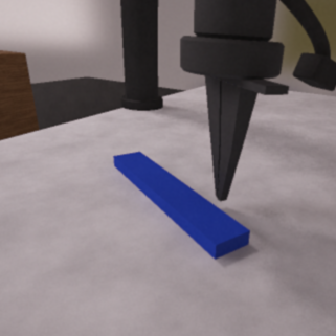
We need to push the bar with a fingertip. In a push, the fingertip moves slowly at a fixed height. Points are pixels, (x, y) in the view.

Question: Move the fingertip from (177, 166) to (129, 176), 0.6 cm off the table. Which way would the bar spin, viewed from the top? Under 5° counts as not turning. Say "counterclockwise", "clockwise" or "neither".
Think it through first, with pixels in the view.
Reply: In the view, it goes mostly left.
The center of mass is at (167, 191).
The push's line passes above the center of mass.
Pushing left, above the center of mass, turns it counterclockwise.
Answer: counterclockwise
